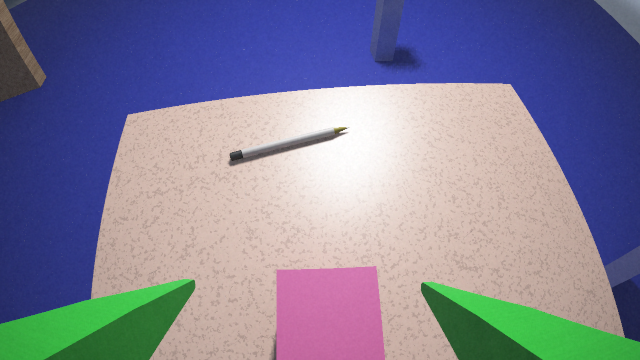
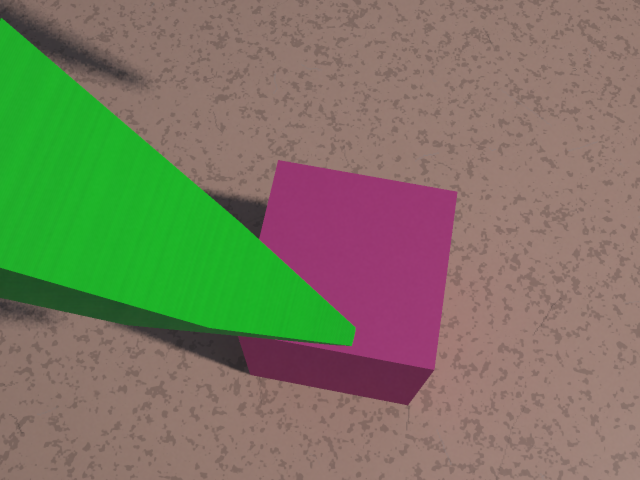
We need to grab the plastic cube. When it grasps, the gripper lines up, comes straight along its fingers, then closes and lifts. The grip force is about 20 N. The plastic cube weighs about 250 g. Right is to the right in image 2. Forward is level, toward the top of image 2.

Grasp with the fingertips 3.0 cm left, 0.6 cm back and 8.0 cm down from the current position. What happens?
It's held firmly, and lifts cleanly.
